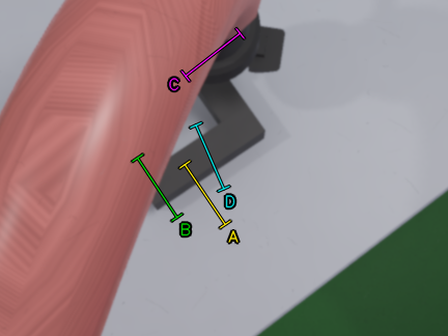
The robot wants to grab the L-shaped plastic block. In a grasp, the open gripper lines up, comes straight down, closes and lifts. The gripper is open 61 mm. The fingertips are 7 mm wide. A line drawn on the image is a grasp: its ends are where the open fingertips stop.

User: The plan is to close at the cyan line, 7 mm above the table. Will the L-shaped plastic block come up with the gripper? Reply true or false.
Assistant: true
